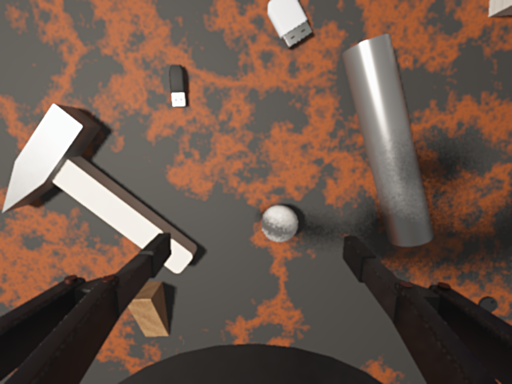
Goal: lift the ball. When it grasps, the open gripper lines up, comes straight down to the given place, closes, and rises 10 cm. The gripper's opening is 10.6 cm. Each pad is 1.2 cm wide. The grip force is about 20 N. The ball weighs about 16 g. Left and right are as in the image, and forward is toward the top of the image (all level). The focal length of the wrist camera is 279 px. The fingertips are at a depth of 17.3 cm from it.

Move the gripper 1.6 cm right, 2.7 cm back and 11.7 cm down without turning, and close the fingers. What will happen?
It's held firmly, and lifts cleanly.
